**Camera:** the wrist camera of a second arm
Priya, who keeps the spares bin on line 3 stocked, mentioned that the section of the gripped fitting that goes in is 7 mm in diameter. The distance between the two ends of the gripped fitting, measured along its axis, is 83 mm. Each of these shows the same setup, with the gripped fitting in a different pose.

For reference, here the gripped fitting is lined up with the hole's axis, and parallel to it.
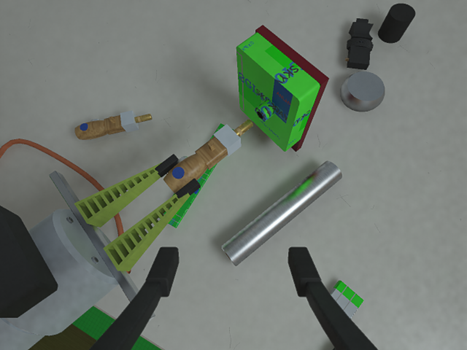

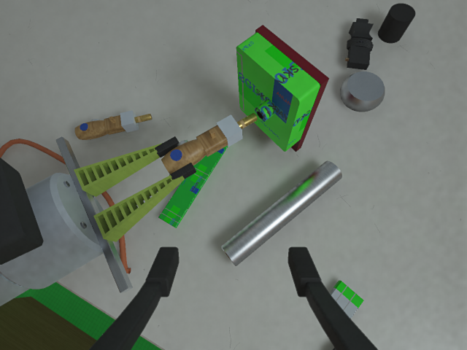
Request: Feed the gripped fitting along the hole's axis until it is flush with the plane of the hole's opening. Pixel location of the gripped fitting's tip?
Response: [258, 113]
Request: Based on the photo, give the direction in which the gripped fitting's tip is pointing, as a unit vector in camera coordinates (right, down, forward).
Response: [0.85, -0.51, 0.13]

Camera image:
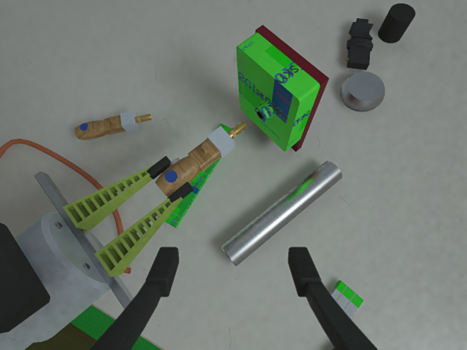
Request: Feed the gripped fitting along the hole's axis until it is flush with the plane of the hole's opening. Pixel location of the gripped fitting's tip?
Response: [259, 112]
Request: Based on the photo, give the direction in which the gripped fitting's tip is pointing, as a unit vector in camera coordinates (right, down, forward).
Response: [0.76, -0.62, 0.18]

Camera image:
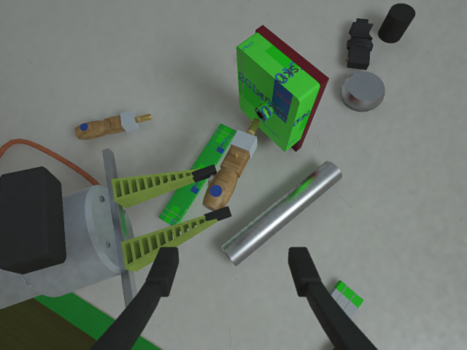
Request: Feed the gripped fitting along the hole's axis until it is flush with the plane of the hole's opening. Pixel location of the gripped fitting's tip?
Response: [260, 118]
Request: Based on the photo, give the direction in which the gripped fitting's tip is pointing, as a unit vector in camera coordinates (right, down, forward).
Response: [0.44, -0.85, 0.30]
